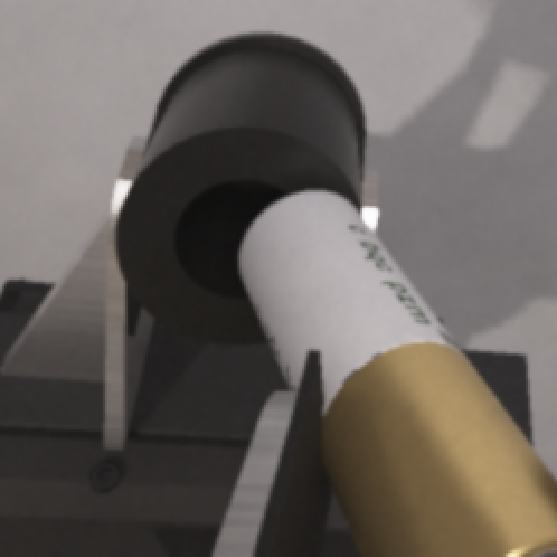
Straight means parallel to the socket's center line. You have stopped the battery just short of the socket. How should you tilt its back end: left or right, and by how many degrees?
Left, 18°
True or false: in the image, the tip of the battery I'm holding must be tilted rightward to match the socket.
True
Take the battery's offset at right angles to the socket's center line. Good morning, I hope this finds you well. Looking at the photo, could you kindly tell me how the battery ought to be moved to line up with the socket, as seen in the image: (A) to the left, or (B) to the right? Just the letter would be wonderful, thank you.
A
